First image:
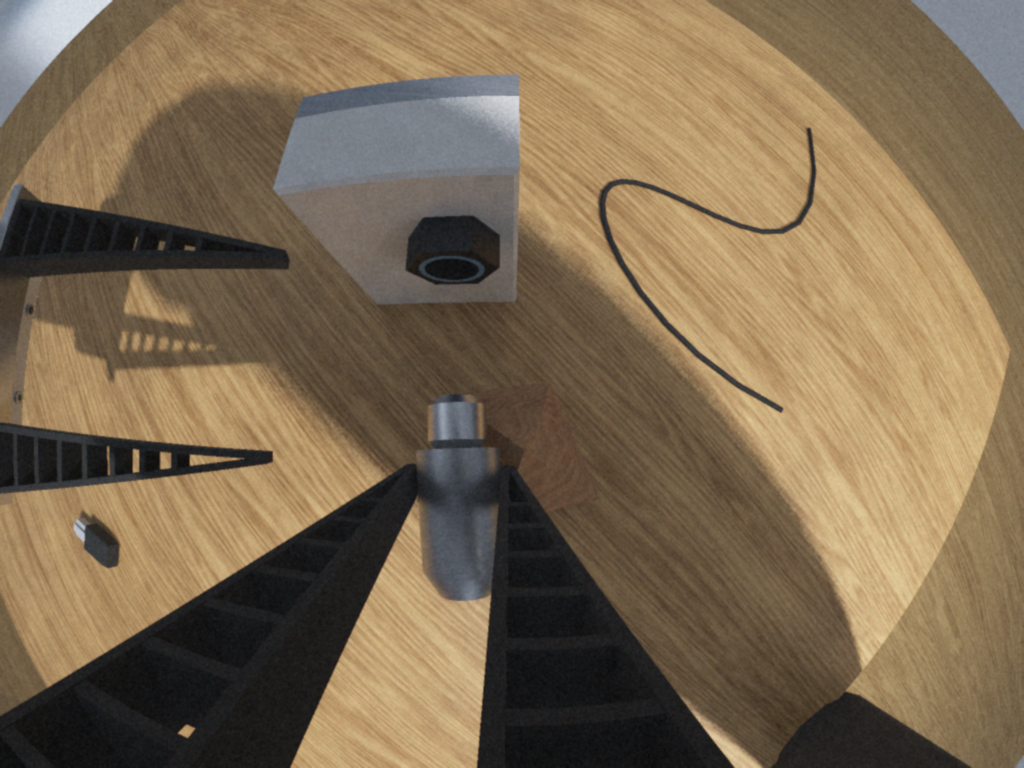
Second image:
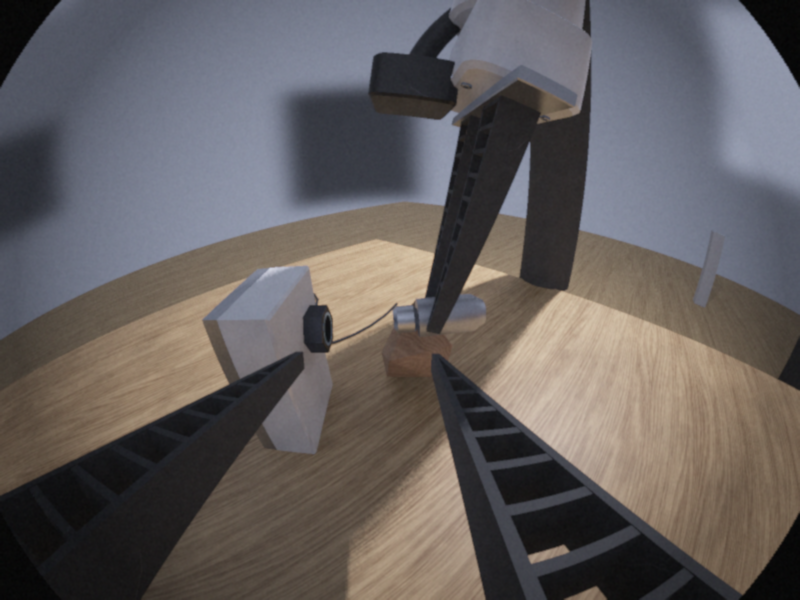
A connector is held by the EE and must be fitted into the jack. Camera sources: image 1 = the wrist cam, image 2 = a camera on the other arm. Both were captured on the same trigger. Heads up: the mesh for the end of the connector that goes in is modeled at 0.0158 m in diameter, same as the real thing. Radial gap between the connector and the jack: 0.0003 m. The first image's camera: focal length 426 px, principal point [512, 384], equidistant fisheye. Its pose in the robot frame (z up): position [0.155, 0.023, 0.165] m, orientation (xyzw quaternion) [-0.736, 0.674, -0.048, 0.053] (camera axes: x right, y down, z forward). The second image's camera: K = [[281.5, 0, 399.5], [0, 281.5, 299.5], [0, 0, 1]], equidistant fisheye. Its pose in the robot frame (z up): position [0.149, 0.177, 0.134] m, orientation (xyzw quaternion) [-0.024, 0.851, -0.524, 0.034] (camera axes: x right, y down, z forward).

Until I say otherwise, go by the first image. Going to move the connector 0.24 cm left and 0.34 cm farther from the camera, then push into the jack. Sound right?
Not yet. Swing the connector's back end 3° left and 3° farther from the camera, pivoting on its leading end. Then make that move, and slide it straight in.
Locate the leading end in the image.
[456, 397]
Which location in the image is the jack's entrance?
[451, 269]
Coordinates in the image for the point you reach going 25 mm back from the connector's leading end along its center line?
[459, 491]
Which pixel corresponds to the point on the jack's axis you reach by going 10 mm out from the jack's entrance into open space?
[450, 301]
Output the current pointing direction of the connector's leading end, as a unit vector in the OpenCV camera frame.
[-0.05, -0.98, 0.18]
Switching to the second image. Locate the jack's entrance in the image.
[328, 328]
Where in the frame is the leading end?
[393, 320]
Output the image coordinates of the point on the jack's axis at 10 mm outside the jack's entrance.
[344, 328]
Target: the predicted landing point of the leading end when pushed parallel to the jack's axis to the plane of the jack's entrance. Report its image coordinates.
[328, 321]
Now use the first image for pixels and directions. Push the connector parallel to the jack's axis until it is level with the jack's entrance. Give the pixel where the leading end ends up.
[460, 265]
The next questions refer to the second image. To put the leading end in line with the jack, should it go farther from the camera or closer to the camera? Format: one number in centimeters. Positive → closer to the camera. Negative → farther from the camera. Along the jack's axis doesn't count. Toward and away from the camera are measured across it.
0.08
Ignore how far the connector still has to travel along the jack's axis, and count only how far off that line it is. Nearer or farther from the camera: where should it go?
nearer
